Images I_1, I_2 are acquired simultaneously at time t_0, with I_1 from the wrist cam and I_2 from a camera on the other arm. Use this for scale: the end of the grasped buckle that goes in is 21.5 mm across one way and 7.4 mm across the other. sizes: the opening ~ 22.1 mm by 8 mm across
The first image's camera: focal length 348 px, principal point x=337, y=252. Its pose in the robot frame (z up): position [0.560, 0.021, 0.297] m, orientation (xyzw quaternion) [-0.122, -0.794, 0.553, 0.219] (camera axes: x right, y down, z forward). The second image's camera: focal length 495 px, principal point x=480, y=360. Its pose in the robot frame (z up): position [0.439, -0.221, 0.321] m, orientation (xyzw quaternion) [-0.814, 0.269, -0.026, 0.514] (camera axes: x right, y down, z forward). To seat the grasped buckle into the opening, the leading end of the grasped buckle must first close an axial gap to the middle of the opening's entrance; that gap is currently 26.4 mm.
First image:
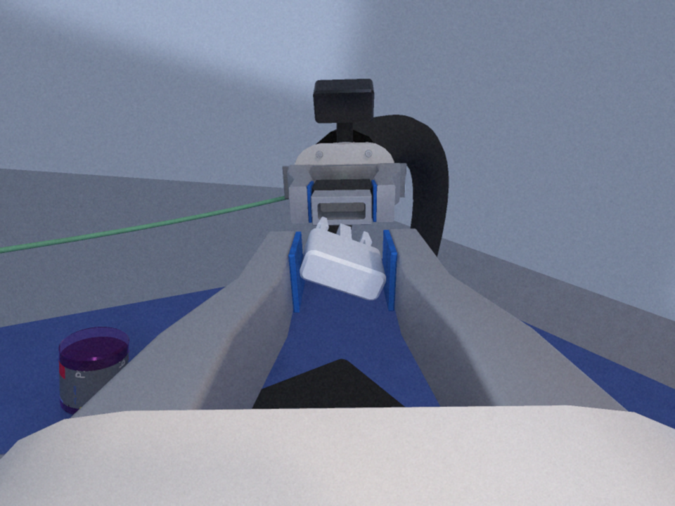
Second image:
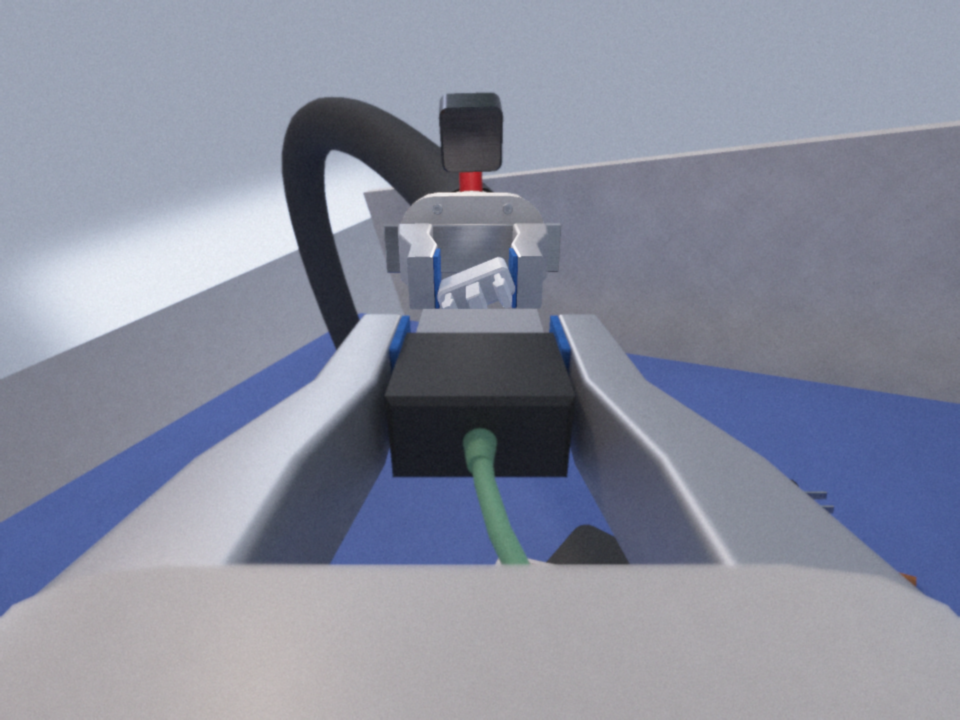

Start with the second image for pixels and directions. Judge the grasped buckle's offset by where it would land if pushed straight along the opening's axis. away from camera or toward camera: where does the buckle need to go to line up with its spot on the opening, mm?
toward camera, 2.6 mm
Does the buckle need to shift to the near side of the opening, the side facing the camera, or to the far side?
near
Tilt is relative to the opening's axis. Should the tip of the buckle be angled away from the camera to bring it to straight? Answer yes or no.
yes
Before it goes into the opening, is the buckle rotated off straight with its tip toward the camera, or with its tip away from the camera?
It's rotated with its tip toward the camera.
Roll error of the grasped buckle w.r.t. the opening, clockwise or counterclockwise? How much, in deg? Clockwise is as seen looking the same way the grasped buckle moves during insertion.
Clockwise, 22°
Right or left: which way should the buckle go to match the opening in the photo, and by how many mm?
Right, 0.8 mm
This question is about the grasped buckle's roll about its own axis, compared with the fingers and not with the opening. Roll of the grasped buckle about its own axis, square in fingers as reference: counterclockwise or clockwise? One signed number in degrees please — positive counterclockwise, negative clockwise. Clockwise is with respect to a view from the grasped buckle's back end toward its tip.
-22
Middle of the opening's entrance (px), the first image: x=341, y=211
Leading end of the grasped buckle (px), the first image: x=342, y=232
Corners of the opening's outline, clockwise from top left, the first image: x=317, y=203, x=365, y=202, x=365, y=219, x=317, y=219
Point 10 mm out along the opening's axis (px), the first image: x=341, y=216
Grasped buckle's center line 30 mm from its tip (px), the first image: x=342, y=267
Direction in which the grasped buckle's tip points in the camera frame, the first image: [0.01, -0.42, 0.91]
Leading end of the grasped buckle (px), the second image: x=477, y=307
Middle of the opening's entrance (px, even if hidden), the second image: x=479, y=333
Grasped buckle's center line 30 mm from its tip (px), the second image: x=475, y=284
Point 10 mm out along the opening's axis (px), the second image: x=479, y=319
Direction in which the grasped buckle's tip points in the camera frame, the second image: [0.03, 0.36, -0.93]
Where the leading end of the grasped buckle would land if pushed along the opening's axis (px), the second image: x=476, y=343
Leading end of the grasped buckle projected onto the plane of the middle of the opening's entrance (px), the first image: x=343, y=216
